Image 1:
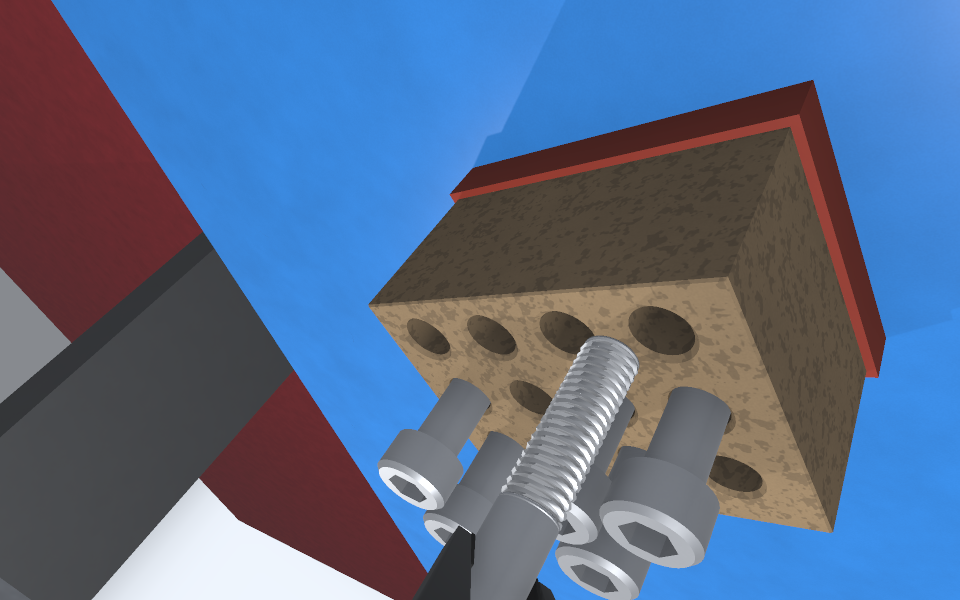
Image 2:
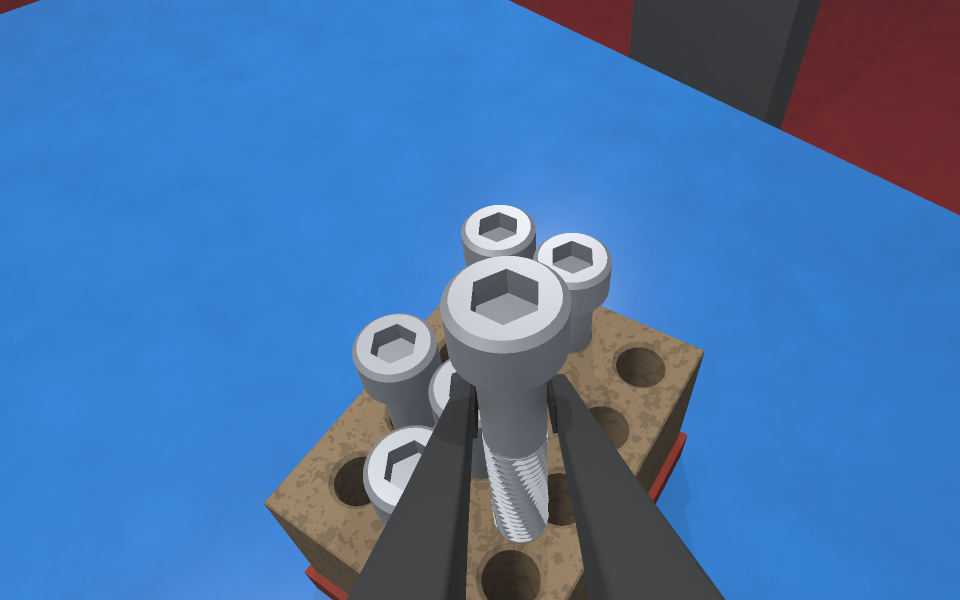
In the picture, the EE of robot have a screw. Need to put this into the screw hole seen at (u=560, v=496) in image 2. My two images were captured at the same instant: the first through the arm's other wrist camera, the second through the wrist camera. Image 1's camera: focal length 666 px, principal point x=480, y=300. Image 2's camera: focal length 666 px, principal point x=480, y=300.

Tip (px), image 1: x=611, y=354
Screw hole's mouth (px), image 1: x=564, y=337
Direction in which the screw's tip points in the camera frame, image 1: [0.49, -0.69, 0.54]
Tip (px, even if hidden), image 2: x=521, y=518
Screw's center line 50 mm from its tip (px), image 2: x=516, y=448
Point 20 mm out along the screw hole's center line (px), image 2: x=561, y=472
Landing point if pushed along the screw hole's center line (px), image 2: x=521, y=518
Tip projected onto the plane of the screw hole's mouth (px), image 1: x=612, y=353

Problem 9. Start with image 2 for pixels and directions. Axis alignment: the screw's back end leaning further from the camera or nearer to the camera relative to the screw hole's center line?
Further

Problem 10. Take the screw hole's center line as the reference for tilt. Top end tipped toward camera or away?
away

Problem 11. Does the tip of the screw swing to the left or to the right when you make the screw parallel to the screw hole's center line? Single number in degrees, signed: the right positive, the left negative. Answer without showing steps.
-0.3

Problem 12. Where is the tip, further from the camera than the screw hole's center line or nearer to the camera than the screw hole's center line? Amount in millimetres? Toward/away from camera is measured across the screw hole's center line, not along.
Nearer, 8.7 mm

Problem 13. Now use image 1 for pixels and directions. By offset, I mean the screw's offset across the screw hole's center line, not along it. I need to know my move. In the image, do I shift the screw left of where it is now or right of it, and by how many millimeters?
Left of it, 16.3 mm
